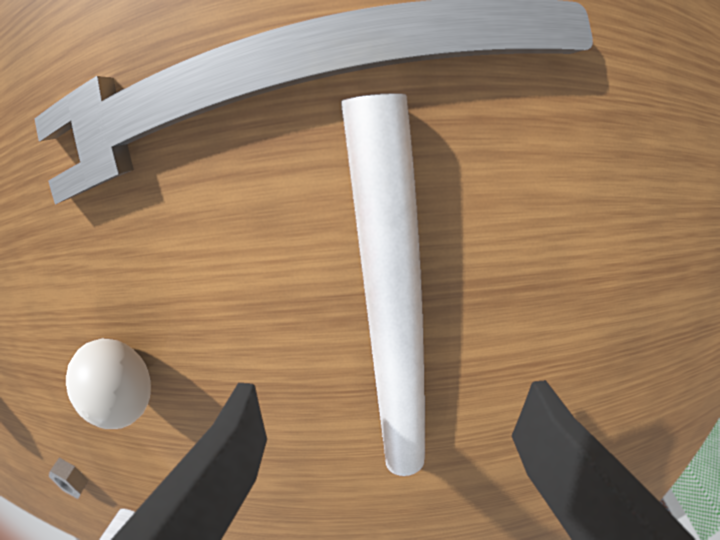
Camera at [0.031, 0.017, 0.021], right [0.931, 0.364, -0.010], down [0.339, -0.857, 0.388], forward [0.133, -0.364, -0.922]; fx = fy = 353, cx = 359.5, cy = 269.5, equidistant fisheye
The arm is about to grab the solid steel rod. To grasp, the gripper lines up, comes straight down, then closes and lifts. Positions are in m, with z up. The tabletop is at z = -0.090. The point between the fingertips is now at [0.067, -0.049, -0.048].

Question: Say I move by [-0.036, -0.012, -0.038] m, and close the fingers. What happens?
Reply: A finger hits the solid steel rod on the way in.

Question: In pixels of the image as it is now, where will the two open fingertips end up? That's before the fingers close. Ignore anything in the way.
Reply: [193, 332] and [388, 340]
